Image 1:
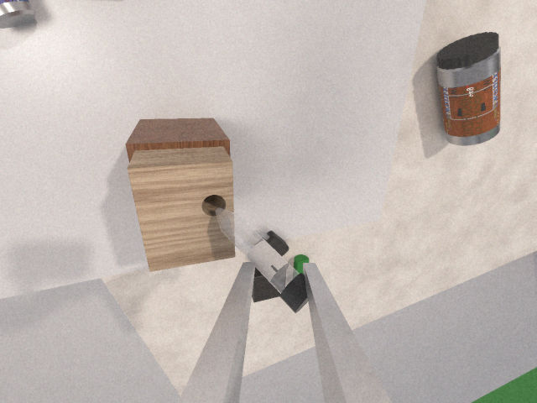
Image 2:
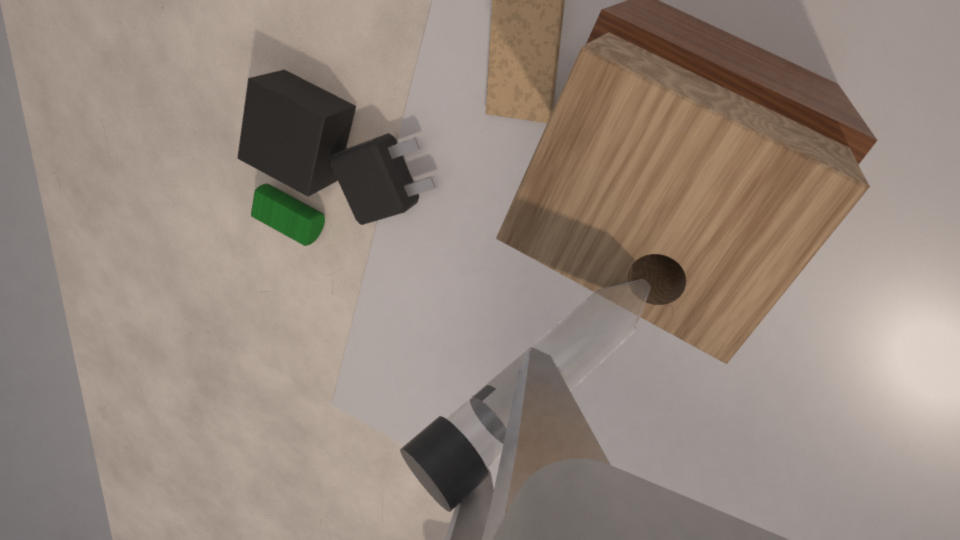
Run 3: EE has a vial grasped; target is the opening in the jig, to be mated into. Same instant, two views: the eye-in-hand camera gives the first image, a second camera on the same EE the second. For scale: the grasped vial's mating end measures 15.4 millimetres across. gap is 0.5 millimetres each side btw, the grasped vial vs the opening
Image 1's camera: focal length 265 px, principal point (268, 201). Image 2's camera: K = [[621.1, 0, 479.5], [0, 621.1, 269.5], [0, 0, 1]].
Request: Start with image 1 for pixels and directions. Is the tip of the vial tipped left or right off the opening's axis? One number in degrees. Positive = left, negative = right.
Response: 23
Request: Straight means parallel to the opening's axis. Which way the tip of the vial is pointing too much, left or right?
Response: It points too much to the left.
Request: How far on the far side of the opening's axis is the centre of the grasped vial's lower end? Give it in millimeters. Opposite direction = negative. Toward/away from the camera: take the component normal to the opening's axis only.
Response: 2.6
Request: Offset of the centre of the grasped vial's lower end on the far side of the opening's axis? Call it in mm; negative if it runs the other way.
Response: 2.6
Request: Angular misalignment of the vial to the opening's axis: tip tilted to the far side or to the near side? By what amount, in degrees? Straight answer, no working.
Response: 26° to the near side
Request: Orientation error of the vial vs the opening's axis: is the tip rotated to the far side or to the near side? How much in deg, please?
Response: 26° to the near side
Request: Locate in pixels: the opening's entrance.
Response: (214, 205)
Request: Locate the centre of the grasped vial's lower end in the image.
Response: (217, 209)
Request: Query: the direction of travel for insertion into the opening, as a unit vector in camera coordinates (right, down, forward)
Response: [-0.31, -0.44, 0.84]
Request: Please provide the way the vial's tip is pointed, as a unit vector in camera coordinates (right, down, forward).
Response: [-0.68, -0.60, 0.42]
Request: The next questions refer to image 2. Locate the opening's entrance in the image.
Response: (656, 279)
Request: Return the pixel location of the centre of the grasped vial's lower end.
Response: (644, 284)
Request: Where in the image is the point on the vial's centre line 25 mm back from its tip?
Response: (586, 336)
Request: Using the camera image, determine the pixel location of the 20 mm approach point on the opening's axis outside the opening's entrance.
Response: (646, 313)
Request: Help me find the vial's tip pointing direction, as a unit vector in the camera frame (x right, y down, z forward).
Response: [0.74, -0.55, 0.39]
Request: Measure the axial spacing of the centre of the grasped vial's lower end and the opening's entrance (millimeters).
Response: 2.4
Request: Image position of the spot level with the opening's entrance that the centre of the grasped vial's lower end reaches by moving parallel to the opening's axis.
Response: (646, 281)
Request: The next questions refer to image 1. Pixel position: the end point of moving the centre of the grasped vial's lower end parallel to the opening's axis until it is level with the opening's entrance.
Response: (216, 208)
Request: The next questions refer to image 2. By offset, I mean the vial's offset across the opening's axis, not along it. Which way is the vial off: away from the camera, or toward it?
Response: away
